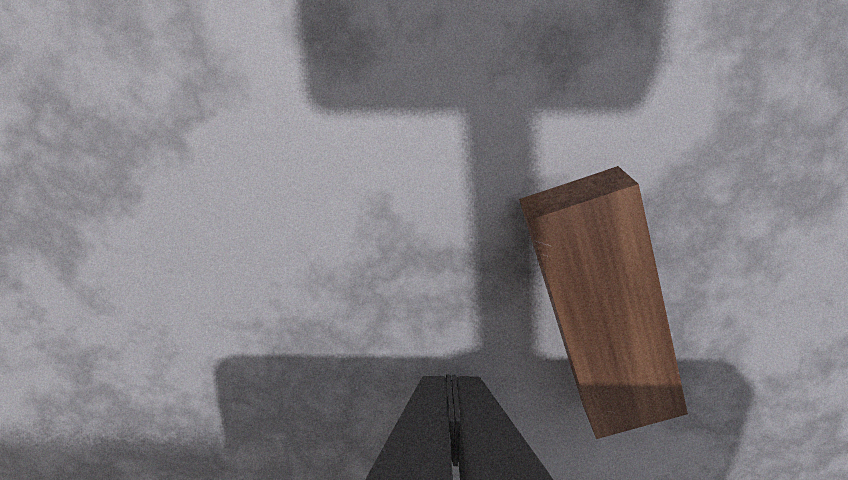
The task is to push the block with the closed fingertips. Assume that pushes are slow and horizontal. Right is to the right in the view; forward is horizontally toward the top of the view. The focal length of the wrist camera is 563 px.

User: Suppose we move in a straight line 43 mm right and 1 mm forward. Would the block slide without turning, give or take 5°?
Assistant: No.
